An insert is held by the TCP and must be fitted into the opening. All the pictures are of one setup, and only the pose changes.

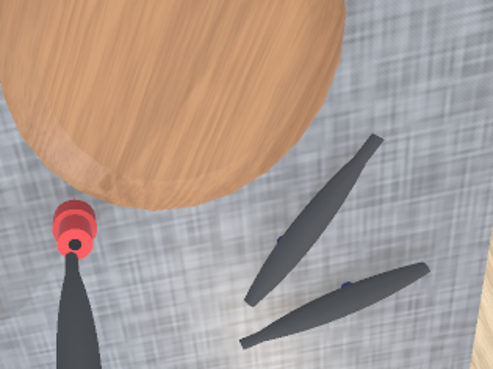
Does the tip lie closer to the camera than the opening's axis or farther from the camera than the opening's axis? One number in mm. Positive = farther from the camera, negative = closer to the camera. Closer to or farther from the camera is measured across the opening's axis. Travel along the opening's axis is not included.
0.1

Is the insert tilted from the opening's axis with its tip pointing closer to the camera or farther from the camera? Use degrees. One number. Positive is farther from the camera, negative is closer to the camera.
0

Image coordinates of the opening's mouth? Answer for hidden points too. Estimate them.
(75, 244)

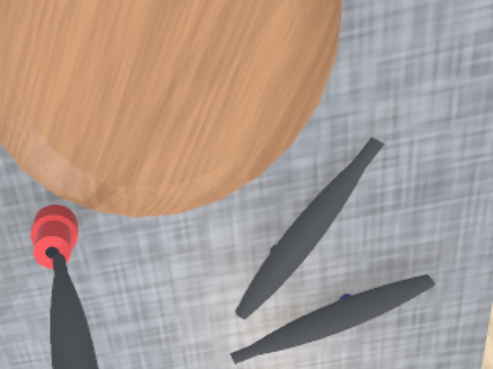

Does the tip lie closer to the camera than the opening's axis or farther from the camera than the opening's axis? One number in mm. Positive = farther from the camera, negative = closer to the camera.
1.8

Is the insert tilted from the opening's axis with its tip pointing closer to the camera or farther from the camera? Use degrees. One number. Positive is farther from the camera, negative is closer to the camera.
1

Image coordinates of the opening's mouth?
(52, 252)

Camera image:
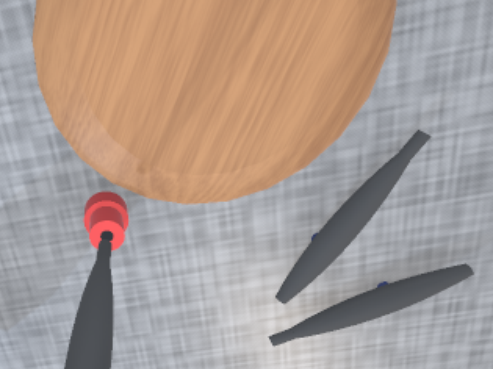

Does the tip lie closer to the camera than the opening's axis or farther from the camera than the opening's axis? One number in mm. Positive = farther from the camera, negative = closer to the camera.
-2.8

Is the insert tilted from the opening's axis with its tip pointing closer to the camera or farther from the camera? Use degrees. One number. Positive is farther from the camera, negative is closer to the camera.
-4

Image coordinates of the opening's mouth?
(106, 236)

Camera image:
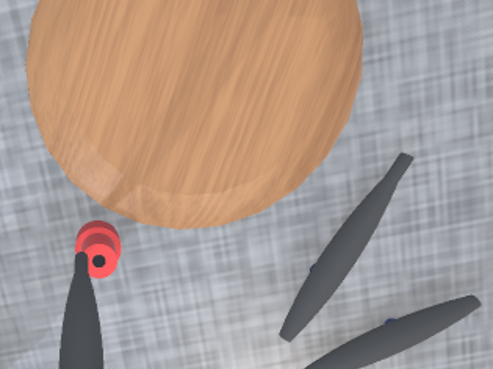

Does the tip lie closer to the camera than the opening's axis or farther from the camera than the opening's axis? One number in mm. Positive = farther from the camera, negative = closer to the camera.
-2.4

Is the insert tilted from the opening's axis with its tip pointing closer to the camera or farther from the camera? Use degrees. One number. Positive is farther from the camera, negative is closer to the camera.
-10

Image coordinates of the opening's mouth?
(99, 261)

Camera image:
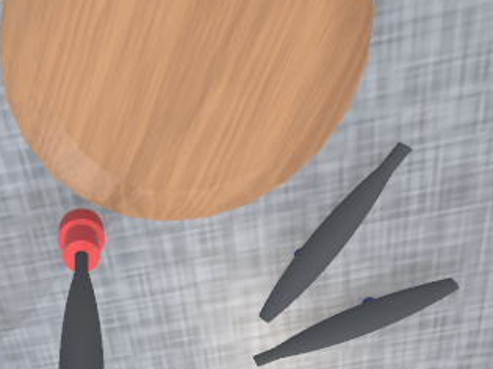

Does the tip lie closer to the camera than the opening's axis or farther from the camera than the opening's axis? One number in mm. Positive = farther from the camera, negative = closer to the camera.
0.0

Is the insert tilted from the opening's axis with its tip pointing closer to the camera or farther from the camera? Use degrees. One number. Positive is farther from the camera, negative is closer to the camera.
0

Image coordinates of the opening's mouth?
(81, 256)
